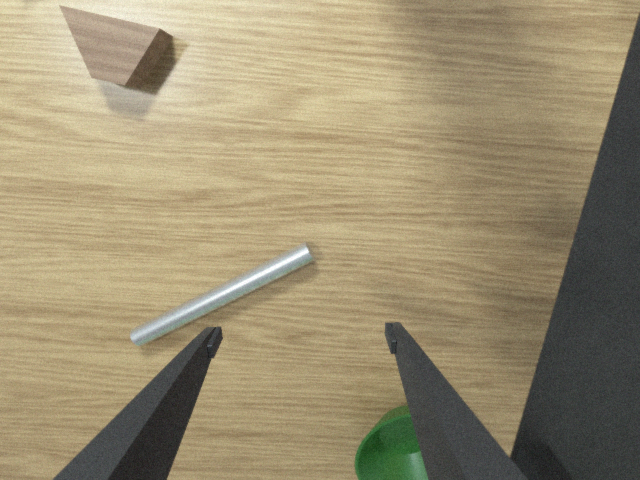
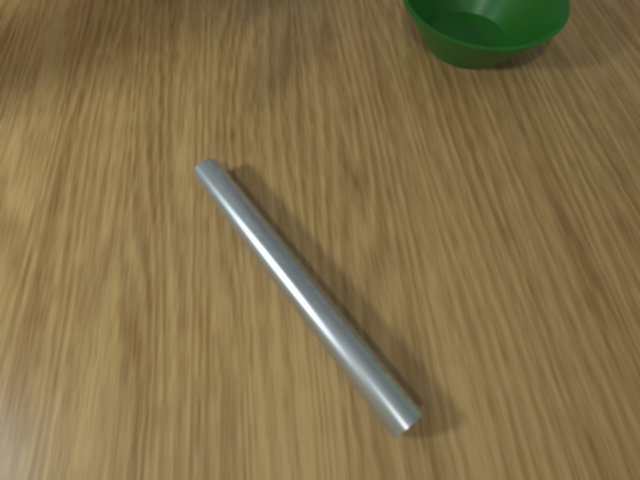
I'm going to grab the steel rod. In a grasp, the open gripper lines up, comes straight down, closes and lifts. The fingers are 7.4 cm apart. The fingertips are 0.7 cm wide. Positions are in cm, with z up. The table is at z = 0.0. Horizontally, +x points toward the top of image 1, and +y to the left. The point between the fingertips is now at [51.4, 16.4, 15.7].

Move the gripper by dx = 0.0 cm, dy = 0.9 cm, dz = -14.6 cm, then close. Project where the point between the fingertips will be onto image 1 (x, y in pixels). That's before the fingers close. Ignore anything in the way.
[300, 236]

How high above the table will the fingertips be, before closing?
1.1 cm

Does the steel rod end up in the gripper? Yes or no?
No

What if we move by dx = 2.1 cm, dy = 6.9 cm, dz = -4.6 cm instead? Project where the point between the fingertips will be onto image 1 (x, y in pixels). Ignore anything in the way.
[183, 252]

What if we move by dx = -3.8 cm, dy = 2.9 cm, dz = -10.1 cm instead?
[271, 301]

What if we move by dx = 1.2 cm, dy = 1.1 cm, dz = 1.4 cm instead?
[275, 323]

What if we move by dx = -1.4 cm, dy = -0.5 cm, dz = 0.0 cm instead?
[315, 356]
